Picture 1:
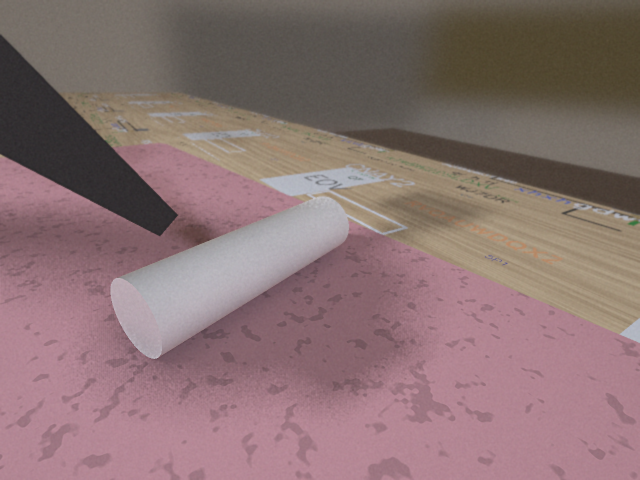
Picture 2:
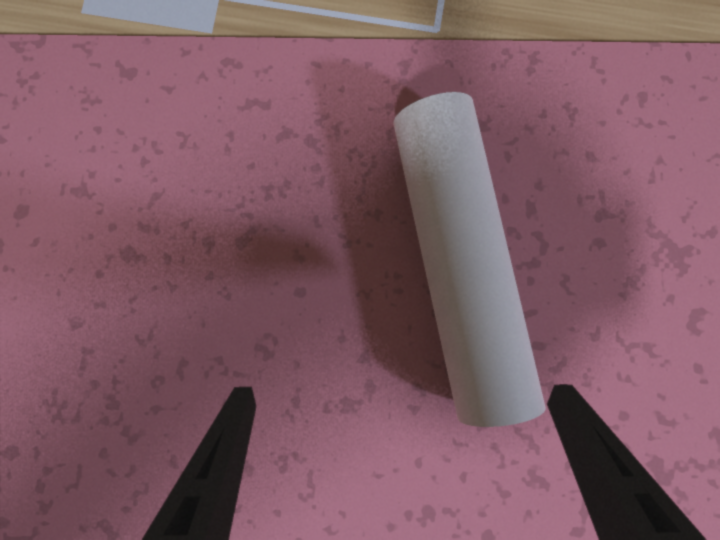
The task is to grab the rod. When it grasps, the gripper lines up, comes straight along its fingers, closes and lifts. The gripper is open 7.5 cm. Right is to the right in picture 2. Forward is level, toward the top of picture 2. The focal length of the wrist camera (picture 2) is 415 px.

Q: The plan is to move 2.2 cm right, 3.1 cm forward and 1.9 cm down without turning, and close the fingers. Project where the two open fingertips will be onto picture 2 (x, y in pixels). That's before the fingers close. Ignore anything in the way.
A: (345, 281) and (592, 278)

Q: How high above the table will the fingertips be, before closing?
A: 2.6 cm

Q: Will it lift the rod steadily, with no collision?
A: No
